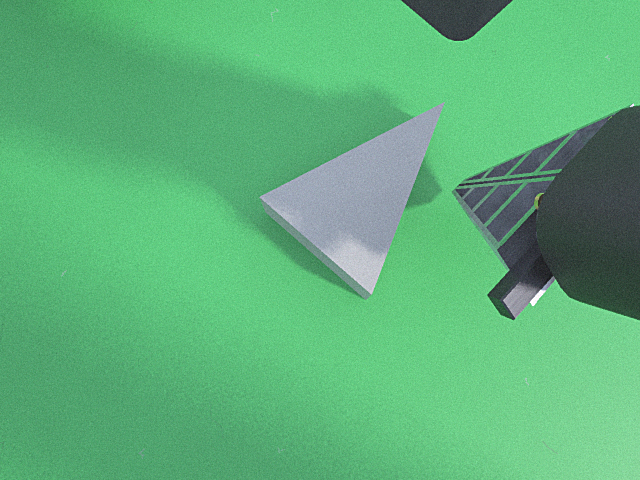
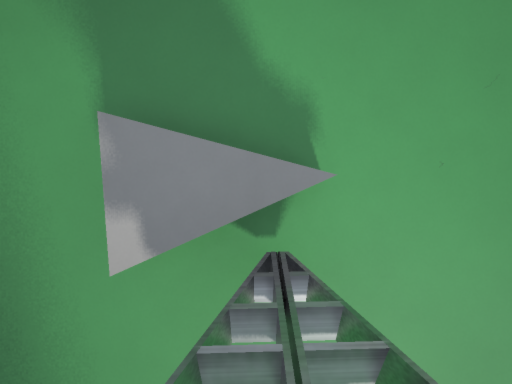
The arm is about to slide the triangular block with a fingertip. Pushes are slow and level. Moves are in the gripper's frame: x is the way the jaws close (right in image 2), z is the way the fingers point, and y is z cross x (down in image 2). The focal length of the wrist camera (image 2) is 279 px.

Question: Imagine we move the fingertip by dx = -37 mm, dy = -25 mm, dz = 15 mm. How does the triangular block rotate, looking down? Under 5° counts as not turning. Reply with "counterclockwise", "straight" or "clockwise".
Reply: straight

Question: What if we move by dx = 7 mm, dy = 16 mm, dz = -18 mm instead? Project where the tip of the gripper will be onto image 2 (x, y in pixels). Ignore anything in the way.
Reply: [298, 328]

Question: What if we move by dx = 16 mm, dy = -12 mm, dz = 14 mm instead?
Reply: [313, 214]
